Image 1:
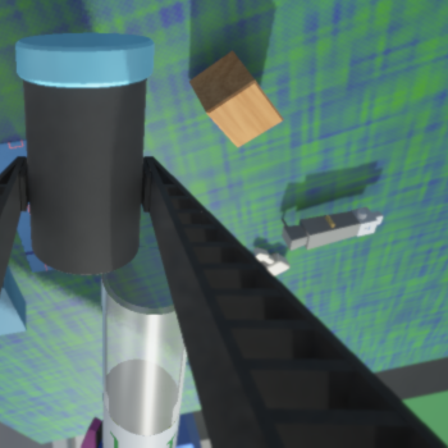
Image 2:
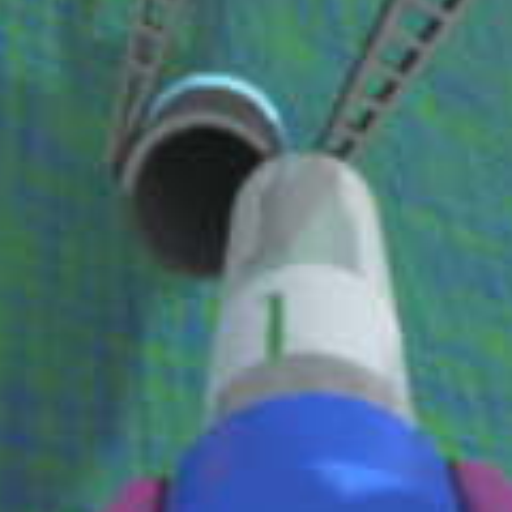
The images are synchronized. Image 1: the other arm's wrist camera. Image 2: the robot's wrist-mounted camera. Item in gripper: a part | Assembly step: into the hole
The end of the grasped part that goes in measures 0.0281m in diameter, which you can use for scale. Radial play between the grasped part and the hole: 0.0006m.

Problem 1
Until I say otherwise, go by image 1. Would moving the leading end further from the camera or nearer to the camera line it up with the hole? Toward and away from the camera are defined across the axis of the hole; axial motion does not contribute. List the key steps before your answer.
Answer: Leading end at (147, 275), hole at (85, 241)
Gap along the axis ≈ 7.9 mm
Pushed straight in, it lands at (149, 253)
Its miss has a component of 7.7 px nearer to the camera
Scale that way ≈ 1.87 px/mm
Offset = 7.7 / 1.87 = 4.1 mm
=> Further
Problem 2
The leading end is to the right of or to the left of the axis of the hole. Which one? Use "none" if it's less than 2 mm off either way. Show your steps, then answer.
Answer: Leading end at (147, 275), hole at (85, 241)
Gap along the axis ≈ 7.9 mm
Pushed straight in, it lands at (149, 253)
Its miss has a component of 64.3 px to the right
Scale that way ≈ 3.28 px/mm
Offset = 64.3 / 3.28 = 19.6 mm
=> Right
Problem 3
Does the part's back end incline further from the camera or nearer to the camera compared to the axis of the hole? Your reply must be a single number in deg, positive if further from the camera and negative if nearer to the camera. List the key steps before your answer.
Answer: Leading end at (147, 275)
50 mm back along its center line: (141, 380)
If it were straight, that would be at (141, 396)
The difference has a component of 15.9 px further from the camera
At about 2.53 px/mm, that's 15.9 / 2.53 = 6.3 mm
Its back end leans asin(6.3 / 50) = 7° that way, so its leading end points nearer to the camera
=> +7
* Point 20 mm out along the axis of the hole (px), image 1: (85, 294)
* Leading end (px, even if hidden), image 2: (304, 222)
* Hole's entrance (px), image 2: (204, 198)
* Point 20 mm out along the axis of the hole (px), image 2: (200, 220)
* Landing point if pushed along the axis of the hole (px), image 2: (303, 214)
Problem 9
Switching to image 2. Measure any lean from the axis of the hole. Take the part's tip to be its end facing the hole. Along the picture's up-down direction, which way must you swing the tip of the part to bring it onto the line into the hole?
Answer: Downward
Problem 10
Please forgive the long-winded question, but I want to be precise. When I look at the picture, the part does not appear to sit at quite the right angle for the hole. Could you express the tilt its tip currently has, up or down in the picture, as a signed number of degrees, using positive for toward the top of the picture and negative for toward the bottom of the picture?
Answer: +7°
